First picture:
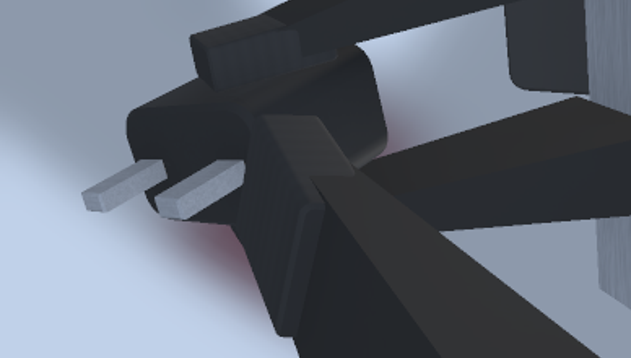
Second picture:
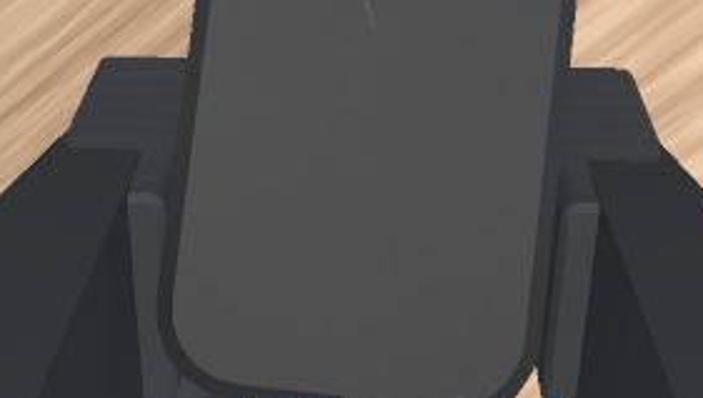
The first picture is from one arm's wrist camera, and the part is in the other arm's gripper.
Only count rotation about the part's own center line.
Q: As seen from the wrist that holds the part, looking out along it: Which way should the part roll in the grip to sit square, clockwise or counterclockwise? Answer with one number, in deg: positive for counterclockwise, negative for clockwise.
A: 5

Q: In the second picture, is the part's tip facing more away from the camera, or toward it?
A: Away

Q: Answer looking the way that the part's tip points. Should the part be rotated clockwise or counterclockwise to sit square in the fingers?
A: Counterclockwise

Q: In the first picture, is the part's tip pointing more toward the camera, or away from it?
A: Toward

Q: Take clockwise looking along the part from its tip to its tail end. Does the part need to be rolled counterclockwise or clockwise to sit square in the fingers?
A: Clockwise
